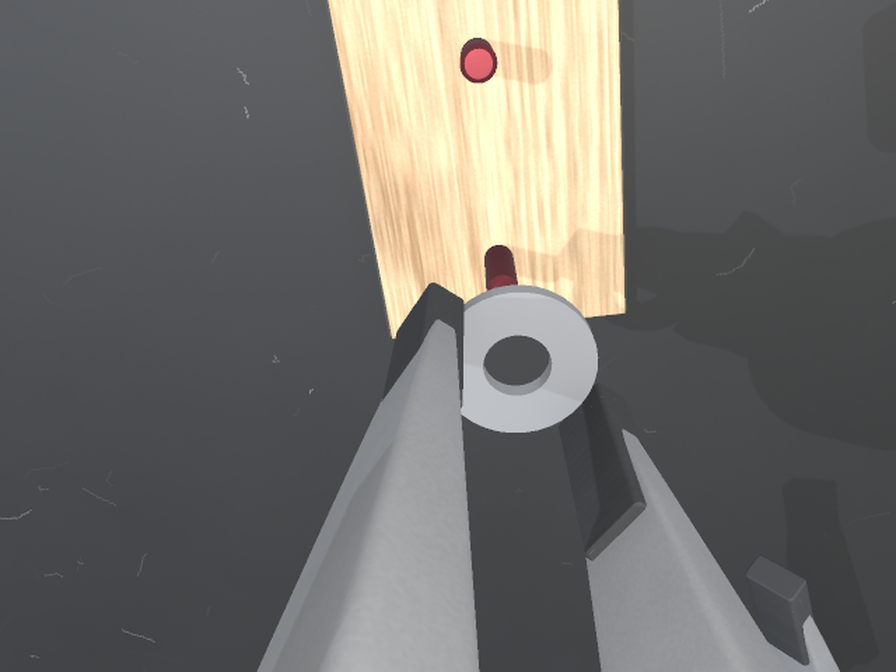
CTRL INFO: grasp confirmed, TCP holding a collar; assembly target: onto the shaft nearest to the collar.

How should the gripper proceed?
It's lined up and straight, so push it straight on.
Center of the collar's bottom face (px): (516, 356)
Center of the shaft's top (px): (502, 292)
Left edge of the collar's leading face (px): (439, 366)
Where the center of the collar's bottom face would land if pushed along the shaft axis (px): (507, 293)
